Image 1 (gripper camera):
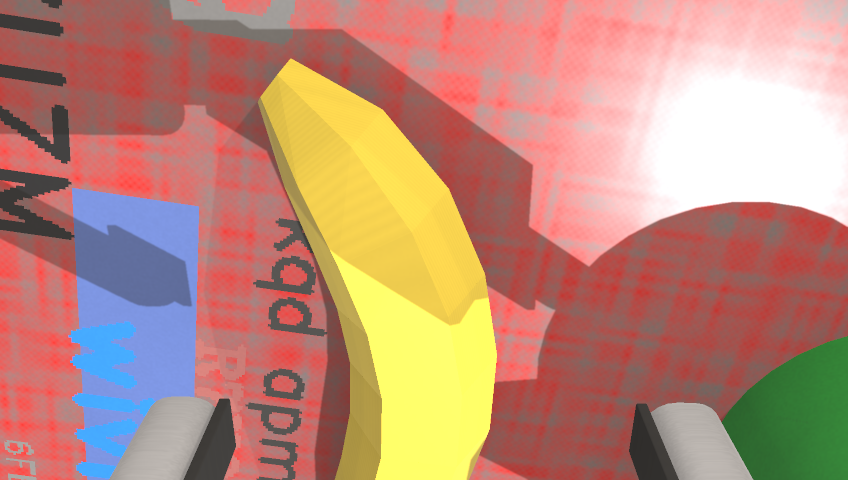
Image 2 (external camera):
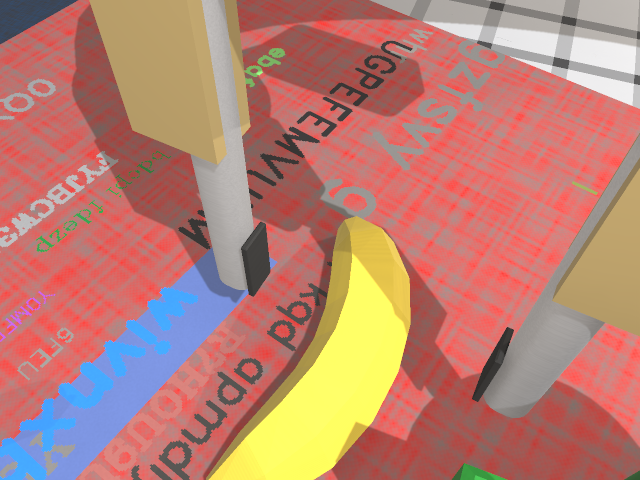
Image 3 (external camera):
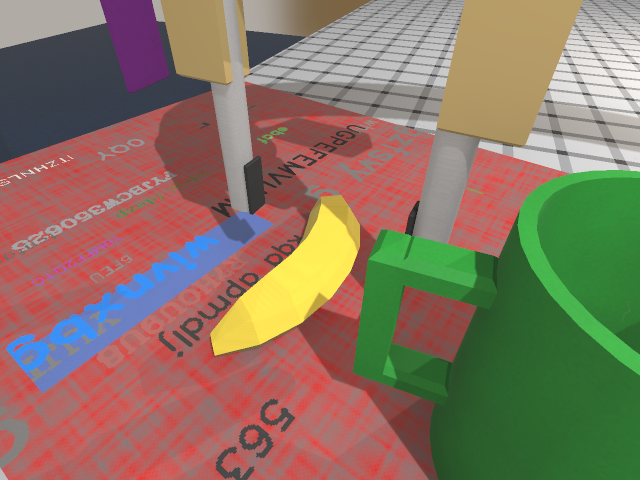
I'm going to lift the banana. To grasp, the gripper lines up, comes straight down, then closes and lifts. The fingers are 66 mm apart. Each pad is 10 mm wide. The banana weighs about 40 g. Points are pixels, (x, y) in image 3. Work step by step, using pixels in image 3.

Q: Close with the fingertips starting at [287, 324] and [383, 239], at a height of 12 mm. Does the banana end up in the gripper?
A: Way in: a finger hits the banana at [276, 301].
Answer: No
